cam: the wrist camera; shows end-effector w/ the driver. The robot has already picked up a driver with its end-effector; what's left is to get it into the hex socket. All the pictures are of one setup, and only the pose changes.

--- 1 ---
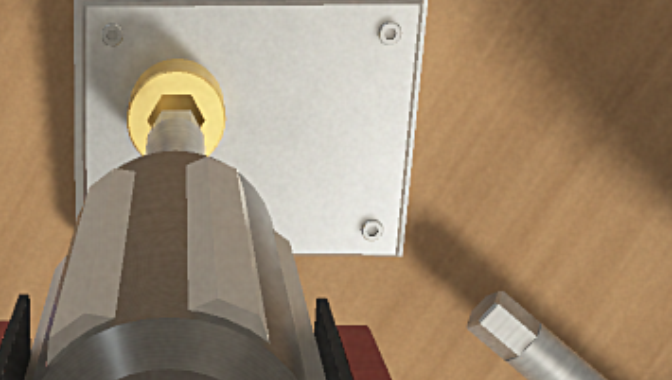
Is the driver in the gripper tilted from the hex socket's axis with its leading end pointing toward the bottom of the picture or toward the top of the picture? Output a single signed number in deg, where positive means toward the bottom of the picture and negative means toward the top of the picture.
0
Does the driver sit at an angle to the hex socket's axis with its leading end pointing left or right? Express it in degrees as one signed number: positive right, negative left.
0
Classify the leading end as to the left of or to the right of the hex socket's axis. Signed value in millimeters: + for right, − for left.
0
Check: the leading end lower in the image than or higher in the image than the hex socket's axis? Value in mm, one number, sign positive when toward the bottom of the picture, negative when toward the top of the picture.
0
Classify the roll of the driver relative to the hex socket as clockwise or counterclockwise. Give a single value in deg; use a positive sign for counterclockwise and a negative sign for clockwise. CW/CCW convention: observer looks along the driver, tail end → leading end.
0
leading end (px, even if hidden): [175, 134]
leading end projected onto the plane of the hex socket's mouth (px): [176, 120]

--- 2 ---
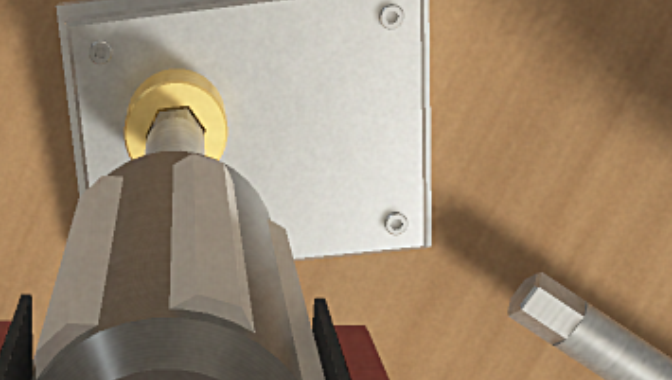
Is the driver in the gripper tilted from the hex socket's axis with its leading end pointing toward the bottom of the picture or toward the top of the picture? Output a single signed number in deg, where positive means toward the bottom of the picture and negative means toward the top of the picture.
0
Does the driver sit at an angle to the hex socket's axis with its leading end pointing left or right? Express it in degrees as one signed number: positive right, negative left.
0
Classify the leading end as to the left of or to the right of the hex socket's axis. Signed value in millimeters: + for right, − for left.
0
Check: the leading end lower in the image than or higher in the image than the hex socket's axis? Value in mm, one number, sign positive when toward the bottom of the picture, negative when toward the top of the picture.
0
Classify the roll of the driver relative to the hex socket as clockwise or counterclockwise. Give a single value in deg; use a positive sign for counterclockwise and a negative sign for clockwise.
0
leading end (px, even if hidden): [175, 134]
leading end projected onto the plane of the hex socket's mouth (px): [175, 134]

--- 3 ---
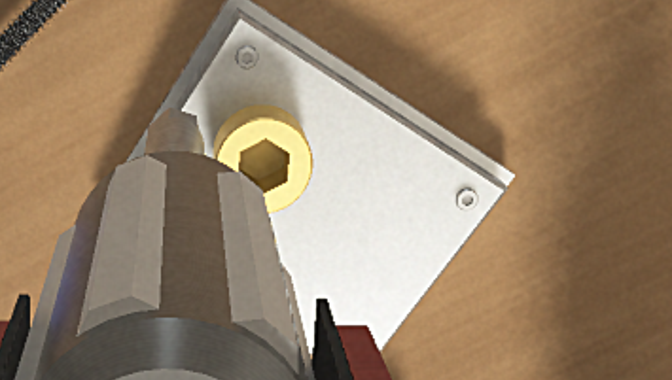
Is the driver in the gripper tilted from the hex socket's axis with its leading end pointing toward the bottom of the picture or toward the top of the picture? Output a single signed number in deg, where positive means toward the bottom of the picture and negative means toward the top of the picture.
0
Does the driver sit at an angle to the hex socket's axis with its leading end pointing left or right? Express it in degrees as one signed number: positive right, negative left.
0
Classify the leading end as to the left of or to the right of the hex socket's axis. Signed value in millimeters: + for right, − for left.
-16
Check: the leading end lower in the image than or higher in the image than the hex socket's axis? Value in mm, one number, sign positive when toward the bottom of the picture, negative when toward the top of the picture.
-8
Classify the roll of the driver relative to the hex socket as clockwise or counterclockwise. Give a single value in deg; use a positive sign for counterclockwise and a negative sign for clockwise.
15
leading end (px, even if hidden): [175, 134]
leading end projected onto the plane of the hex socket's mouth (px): [175, 118]

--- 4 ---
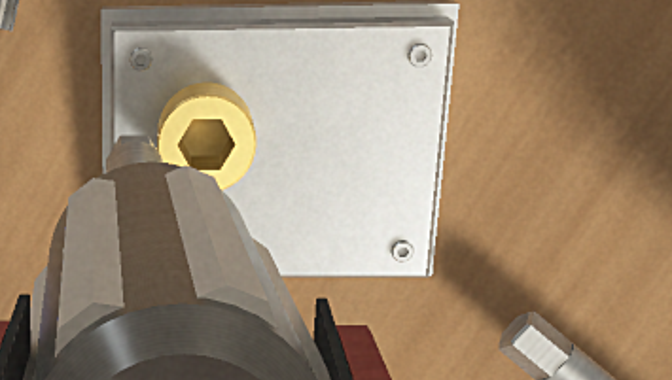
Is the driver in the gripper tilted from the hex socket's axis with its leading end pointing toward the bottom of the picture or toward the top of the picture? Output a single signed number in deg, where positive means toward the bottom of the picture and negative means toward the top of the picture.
2
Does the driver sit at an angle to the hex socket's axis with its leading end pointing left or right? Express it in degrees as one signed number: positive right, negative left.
-3
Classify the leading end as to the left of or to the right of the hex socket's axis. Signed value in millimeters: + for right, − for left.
-12
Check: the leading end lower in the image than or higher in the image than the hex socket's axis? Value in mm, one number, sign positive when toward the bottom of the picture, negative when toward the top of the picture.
0
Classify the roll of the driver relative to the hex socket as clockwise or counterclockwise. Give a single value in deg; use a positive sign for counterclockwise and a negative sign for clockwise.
-1
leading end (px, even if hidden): [133, 159]
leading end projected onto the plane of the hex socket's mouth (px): [135, 146]

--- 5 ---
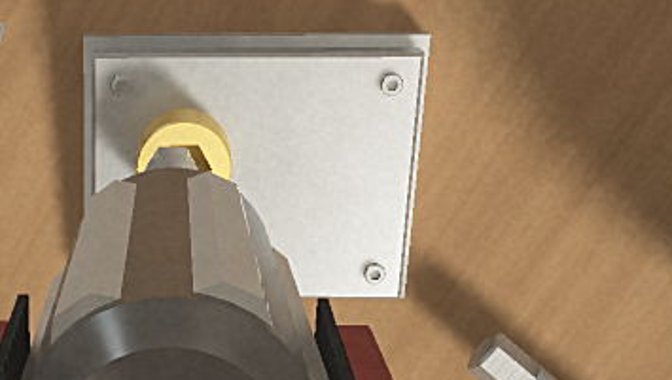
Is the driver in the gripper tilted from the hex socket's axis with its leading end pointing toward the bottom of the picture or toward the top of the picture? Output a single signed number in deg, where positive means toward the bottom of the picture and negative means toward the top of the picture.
3
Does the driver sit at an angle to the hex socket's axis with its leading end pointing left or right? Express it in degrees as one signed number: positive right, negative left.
0
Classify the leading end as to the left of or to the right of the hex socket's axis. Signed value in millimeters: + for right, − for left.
-2
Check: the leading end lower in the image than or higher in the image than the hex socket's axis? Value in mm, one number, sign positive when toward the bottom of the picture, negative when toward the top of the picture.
-3
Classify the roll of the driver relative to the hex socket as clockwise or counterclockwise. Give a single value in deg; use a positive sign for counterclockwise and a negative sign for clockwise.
-2
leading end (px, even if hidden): [171, 170]
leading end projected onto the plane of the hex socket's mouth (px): [171, 152]

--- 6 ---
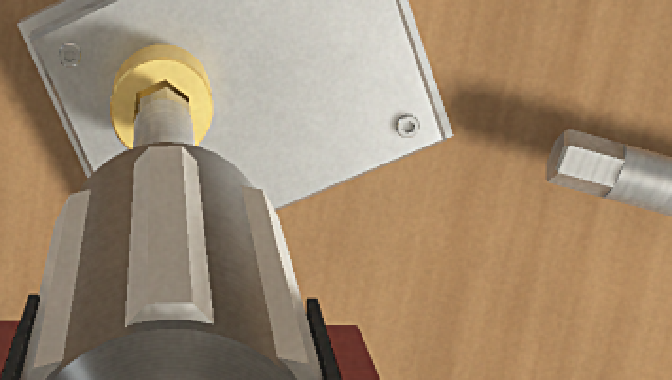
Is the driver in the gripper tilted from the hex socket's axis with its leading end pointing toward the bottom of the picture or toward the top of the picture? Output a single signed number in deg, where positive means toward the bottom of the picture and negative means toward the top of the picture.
0
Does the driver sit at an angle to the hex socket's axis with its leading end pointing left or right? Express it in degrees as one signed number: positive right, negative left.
0
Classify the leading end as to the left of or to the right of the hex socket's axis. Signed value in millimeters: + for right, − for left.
0
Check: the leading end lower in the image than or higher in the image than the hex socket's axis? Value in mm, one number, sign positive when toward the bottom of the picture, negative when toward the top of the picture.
0
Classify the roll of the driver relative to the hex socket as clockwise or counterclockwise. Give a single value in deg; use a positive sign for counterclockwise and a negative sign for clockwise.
0
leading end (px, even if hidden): [163, 114]
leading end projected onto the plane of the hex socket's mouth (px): [163, 110]

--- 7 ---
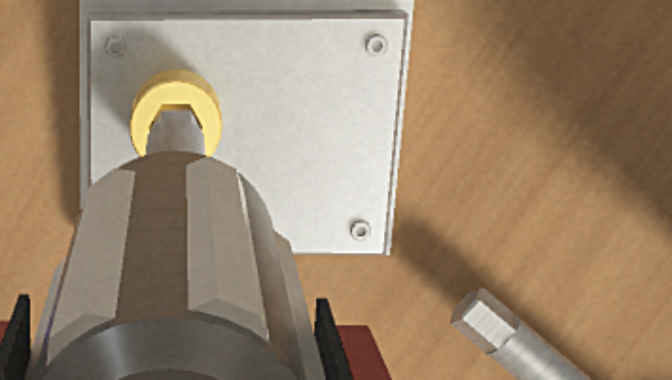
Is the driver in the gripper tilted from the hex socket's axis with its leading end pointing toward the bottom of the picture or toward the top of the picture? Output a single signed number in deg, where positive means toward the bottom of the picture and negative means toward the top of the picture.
0
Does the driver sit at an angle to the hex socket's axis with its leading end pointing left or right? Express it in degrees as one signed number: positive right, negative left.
0
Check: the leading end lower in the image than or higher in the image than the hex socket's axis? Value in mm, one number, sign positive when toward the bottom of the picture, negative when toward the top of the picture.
-4
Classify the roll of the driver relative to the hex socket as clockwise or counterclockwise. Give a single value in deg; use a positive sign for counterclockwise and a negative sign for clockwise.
0
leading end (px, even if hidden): [175, 134]
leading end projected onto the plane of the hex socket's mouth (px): [176, 104]
